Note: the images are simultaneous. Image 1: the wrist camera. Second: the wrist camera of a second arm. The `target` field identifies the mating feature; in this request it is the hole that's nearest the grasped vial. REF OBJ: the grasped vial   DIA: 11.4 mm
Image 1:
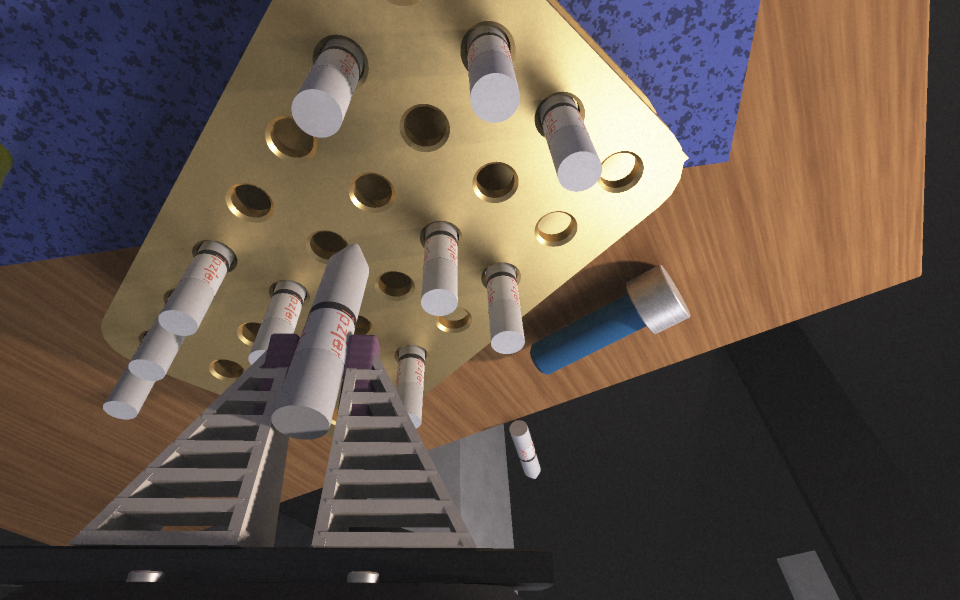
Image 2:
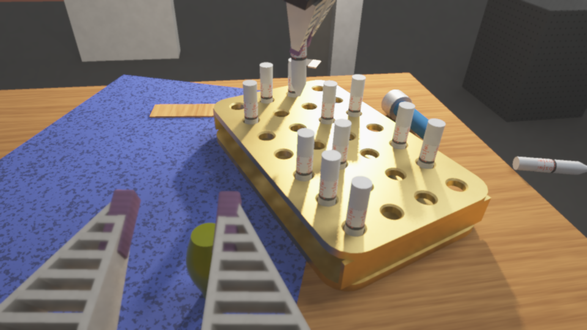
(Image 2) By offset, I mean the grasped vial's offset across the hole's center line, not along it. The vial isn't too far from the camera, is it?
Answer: No, it isn't.

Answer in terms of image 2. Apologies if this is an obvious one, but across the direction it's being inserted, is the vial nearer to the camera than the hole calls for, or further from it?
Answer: nearer

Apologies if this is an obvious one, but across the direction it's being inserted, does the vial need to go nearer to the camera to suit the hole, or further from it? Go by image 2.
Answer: further

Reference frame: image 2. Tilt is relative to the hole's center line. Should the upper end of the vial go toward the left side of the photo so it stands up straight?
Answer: No
